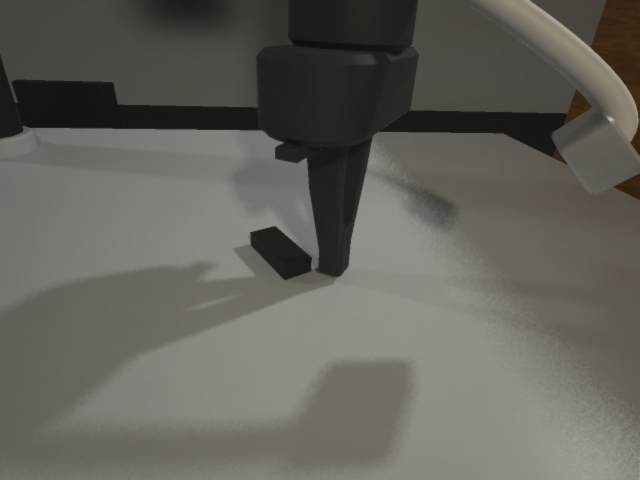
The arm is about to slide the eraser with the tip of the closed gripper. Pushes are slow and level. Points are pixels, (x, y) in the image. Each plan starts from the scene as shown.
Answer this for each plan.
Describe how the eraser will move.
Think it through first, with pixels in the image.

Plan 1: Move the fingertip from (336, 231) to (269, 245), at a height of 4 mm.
Center of mass: (279, 251)
Looking along the push, its line passes 13 mm right of the center of mass.
Pushing on the right turns it counterclockwise.
Answer: It slides, and turns counterclockwise by about 40° (seen from above).

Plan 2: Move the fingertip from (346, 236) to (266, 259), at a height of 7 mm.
Center of mass: (279, 251)
Looking along the push, its line passes 7 mm left of the center of mass.
Pushing on the left turns it clockwise.
Answer: It slides, and turns clockwise by about 60° (seen from above).

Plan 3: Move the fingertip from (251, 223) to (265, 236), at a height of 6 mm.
Center of mass: (279, 251)
The line of the push goes through the center of mass.
That leaves almost no lever to turn it.
Answer: It slides along with almost no turn.
